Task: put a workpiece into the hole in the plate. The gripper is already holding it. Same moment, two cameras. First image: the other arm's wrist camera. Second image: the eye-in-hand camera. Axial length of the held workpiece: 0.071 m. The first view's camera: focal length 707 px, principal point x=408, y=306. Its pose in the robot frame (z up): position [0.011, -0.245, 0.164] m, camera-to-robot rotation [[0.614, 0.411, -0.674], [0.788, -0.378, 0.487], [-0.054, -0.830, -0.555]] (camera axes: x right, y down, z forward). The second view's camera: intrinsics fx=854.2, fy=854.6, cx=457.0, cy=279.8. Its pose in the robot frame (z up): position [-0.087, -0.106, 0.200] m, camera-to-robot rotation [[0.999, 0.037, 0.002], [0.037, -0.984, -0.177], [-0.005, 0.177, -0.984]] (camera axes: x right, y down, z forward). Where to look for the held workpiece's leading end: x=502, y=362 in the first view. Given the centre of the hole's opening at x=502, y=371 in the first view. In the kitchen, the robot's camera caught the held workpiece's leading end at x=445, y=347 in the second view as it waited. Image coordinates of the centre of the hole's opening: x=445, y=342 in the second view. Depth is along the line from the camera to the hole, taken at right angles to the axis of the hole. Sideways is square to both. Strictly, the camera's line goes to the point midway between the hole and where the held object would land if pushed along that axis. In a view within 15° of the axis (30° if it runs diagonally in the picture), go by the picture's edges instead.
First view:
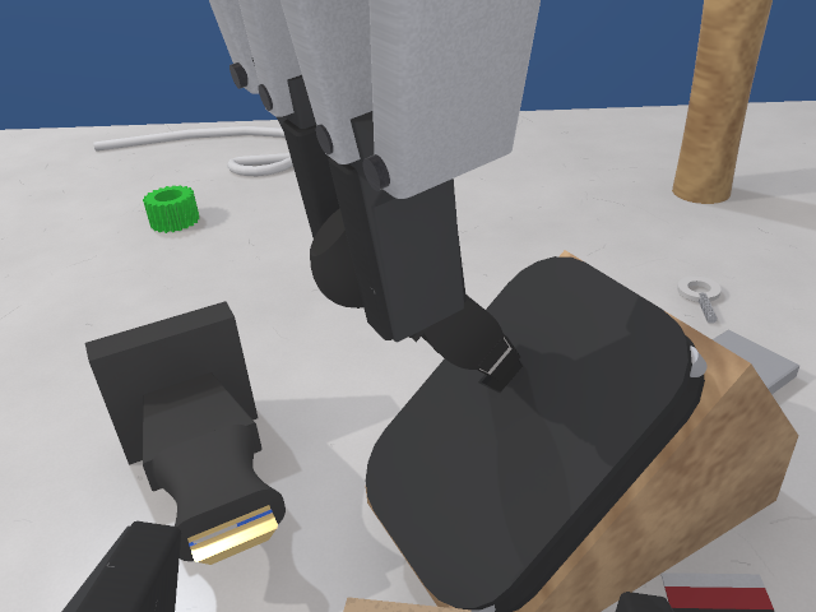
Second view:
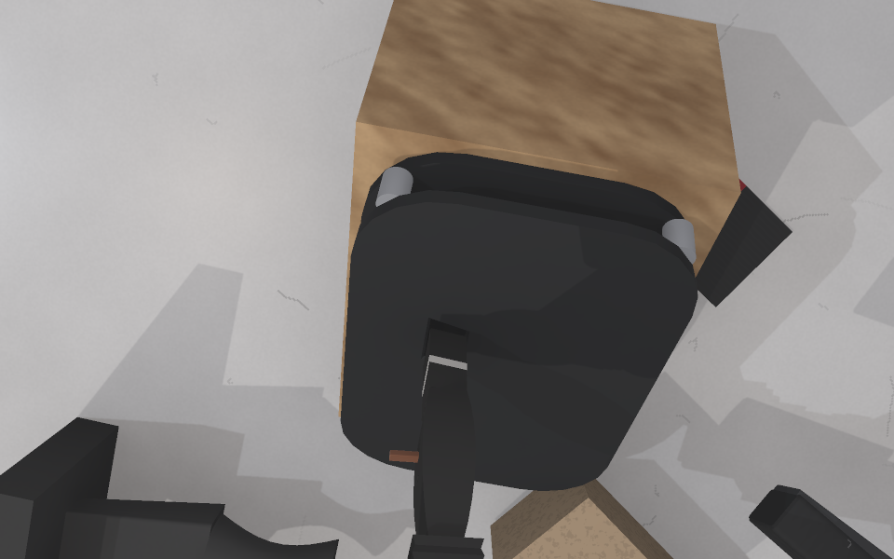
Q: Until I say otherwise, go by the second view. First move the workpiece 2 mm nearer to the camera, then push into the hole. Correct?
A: Not yet. That move goes the wrong way. Swing the workpiece's tail end 7° to the left, pivoting on its tip. Shift the workpiece 2 mm further from the camera. Then guide it straight in.
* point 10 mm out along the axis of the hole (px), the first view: x=482, y=356
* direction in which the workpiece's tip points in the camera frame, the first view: [0.53, 0.39, 0.76]
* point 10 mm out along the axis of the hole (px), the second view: x=438, y=388
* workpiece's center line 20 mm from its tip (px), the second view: x=443, y=447
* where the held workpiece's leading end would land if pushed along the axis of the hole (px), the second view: x=446, y=336
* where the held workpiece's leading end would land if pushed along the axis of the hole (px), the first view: x=507, y=366
